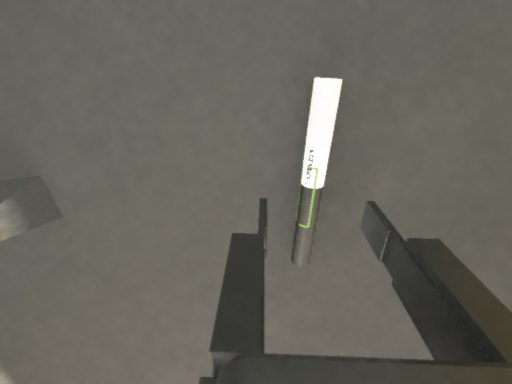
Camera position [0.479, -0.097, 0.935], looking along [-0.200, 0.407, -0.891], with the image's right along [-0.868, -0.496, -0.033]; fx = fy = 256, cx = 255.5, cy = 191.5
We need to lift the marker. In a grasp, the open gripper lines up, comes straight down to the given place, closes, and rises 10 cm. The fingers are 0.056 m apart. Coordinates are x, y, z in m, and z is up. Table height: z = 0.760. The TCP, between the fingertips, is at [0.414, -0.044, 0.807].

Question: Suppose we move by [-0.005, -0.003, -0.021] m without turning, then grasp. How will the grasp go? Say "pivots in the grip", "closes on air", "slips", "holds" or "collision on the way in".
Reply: closes on air
